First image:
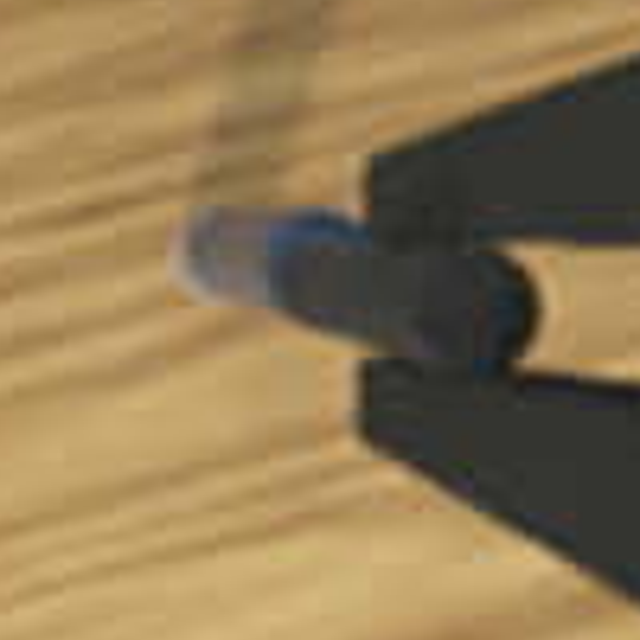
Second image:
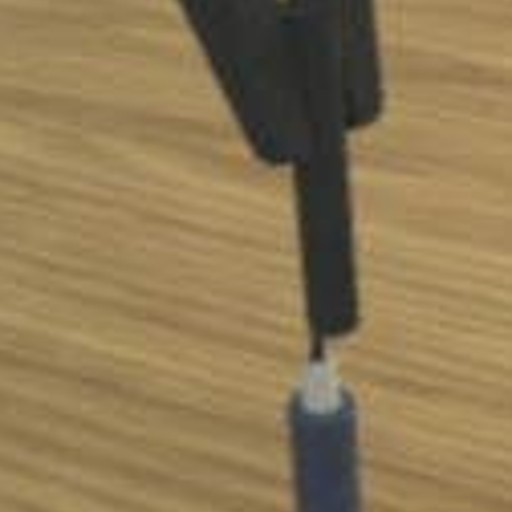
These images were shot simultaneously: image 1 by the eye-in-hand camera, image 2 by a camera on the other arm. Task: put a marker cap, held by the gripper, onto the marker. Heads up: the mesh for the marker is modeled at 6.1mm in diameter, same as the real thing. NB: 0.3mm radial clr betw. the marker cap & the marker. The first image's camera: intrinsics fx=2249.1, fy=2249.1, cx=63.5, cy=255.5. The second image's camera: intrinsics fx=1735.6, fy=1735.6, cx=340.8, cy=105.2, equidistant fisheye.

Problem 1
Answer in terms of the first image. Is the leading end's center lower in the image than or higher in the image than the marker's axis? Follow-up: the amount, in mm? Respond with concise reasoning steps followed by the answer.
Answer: Leading end at [320, 284], marker at [346, 269]
Gap along the axis ≈ 1.5 mm
Pushed straight on, it lands at [317, 284]
Its miss has a component of 15.4 px toward the bottom of the picture
Scale that way ≈ 10.47 px/mm
Offset = 15.4 / 10.47 = 1.5 mm
Final answer: Lower, 1.5 mm
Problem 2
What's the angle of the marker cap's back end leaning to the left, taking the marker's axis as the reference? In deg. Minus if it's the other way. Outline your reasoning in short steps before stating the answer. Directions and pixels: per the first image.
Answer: Leading end at [320, 284]
50 mm back along its center line: [452, 306]
If it were straight, that would be at [427, 303]
The difference has a component of 24.6 px to the right
At about 13.66 px/mm, that's 24.6 / 13.66 = 1.8 mm
Its back end leans asin(1.8 / 50) = 2° that way, so its leading end points to the left
Final answer: -2
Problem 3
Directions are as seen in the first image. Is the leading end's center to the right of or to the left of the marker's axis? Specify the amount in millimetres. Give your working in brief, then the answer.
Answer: Leading end at [320, 284], marker at [346, 269]
Gap along the axis ≈ 1.5 mm
Pushed straight on, it lands at [317, 284]
Its miss has a component of 28.6 px to the left
Scale that way ≈ 10.41 px/mm
Offset = 28.6 / 10.41 = 2.7 mm
Final answer: Left, 2.7 mm
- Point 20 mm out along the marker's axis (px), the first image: [385, 273]
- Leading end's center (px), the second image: [333, 324]
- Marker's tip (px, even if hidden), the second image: [316, 329]
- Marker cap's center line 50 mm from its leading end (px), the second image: [310, 48]
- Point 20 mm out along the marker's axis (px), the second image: [309, 227]
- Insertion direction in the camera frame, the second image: [0.05, 0.89, 0.46]
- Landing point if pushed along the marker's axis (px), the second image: [334, 332]
